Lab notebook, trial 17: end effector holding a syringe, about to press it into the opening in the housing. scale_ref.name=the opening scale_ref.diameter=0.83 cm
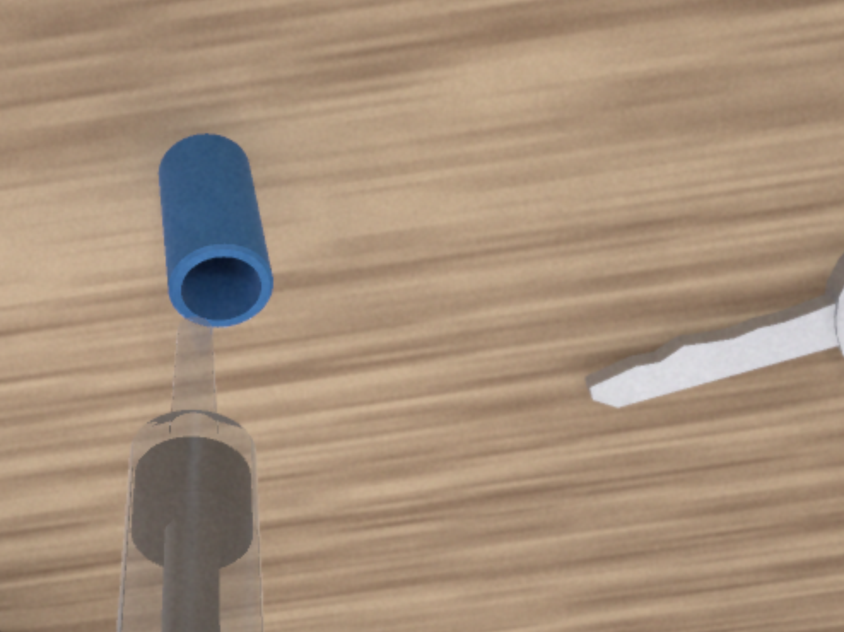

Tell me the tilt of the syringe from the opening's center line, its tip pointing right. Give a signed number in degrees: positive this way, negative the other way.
5
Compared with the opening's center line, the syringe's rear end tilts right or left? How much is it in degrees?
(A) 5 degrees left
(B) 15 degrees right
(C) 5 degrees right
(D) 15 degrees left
A
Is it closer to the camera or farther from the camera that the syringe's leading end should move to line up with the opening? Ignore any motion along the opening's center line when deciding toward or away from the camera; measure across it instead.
closer
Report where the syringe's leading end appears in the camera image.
(195, 330)
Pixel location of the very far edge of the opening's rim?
(224, 319)
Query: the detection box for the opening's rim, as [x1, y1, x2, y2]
[181, 256, 261, 320]
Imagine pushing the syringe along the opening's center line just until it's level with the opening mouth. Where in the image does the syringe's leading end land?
(193, 314)
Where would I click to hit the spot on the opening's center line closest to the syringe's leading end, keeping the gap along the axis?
(223, 304)
